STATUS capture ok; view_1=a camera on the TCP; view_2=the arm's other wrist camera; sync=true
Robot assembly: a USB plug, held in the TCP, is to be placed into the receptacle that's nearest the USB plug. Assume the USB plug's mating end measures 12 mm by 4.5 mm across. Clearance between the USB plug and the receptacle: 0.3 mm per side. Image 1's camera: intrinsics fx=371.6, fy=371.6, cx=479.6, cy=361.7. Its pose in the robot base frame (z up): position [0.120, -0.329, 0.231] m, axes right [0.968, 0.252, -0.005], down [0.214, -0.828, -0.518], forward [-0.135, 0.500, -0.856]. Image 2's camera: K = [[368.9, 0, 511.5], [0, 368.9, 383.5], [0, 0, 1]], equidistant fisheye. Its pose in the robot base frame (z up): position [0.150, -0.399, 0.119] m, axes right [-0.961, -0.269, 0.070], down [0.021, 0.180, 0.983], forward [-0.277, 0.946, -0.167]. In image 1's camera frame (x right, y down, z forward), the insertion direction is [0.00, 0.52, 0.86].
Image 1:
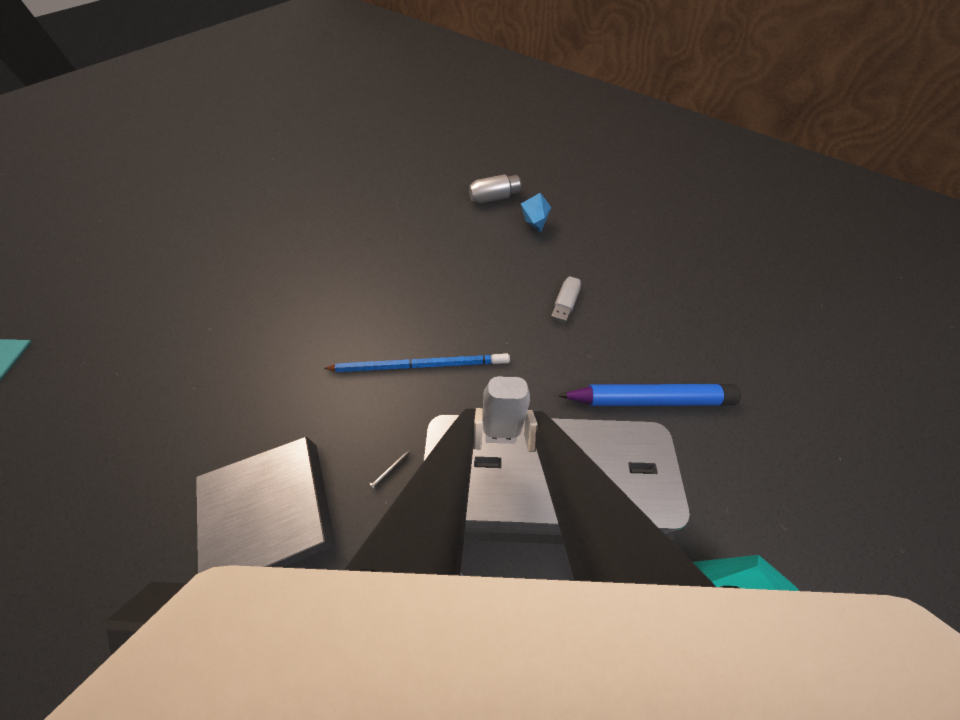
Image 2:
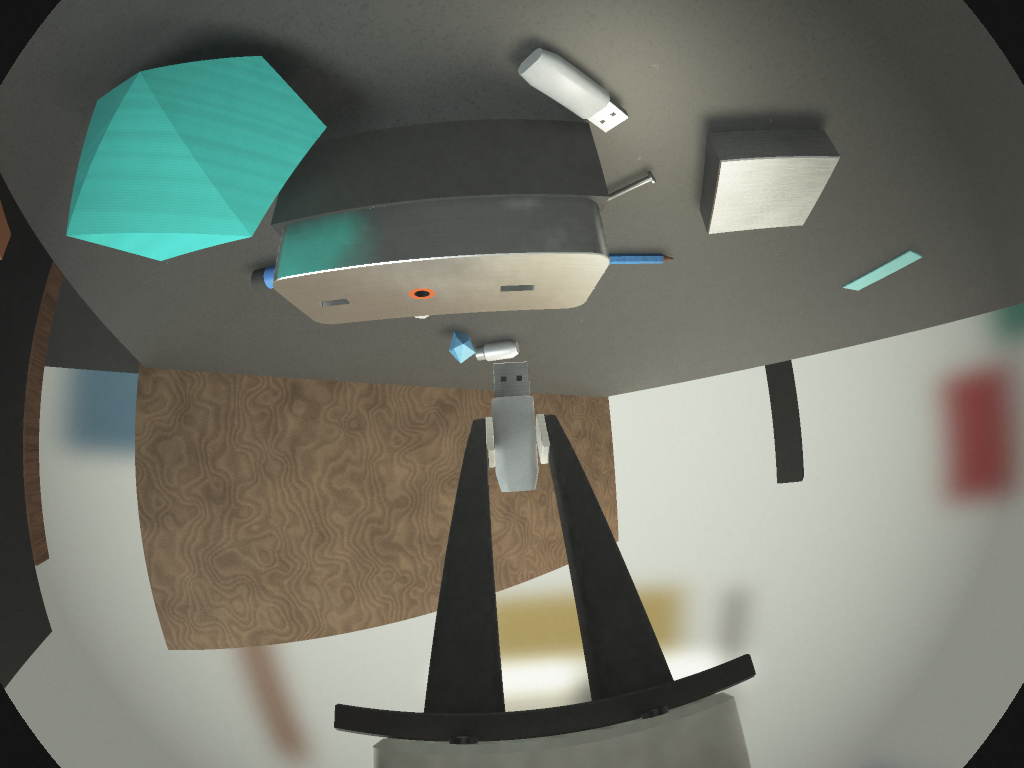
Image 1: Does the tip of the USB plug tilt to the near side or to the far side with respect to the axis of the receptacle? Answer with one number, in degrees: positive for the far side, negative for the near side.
0
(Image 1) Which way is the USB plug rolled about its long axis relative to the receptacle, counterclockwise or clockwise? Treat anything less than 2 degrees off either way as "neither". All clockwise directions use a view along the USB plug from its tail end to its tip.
neither
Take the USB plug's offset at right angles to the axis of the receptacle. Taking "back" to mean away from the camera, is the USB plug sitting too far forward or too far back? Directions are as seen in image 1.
too far back
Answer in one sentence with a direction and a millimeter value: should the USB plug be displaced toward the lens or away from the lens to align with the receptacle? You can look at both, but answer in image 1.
It should be displaced 2.1 mm toward the lens.
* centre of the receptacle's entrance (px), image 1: (487, 462)
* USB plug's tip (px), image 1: (500, 438)
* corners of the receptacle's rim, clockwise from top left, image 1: (474, 456), (501, 457), (501, 468), (473, 467)
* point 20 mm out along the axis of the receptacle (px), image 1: (488, 448)
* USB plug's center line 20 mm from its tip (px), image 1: (503, 418)
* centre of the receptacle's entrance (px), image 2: (517, 288)
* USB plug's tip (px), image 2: (510, 363)
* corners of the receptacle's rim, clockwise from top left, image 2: (500, 285), (535, 284), (534, 290), (500, 291)
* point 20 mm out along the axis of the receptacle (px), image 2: (522, 340)
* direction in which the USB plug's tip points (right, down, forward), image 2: [-0.06, -0.98, 0.17]
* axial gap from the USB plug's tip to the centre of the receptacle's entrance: 27.7 mm
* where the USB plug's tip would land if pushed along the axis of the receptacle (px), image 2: (504, 290)
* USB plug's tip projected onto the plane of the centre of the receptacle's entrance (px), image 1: (498, 458)
